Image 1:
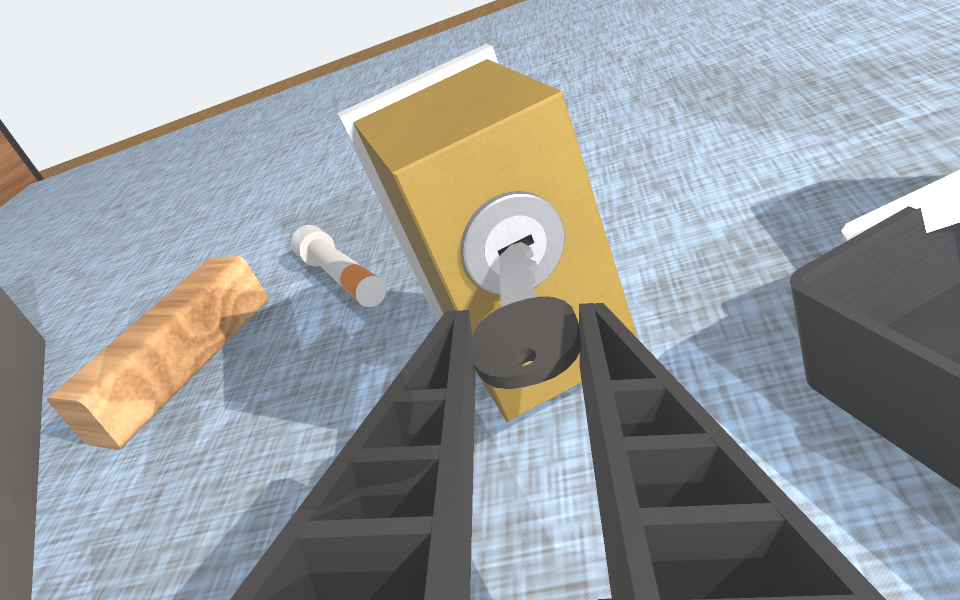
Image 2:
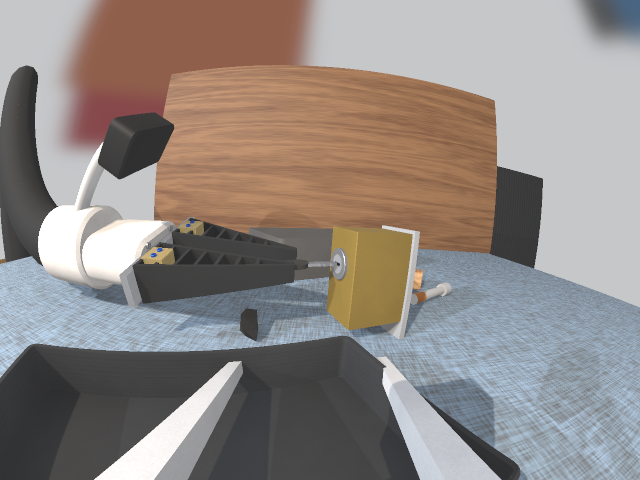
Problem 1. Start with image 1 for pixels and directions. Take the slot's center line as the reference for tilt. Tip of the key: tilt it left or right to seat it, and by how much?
Left by 17°

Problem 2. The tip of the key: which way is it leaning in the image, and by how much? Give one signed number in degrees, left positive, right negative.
-17°

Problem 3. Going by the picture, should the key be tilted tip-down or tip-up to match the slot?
tip-down

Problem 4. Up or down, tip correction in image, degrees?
Down 12°

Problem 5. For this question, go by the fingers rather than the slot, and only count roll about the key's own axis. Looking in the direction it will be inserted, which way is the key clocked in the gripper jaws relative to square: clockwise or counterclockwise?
Counterclockwise

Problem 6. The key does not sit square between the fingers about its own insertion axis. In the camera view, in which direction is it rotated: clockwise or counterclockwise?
Counterclockwise

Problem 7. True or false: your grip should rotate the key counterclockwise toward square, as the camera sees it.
False
